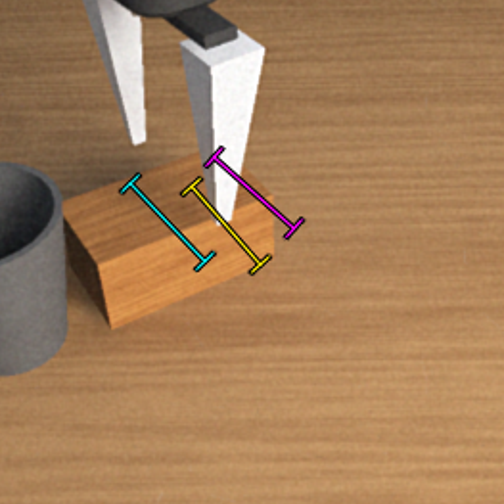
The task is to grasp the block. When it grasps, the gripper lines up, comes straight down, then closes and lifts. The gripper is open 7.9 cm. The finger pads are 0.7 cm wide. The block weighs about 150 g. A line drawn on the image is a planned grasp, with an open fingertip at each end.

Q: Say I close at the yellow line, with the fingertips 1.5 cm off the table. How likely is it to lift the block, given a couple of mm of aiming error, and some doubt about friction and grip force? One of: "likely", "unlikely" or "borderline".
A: likely
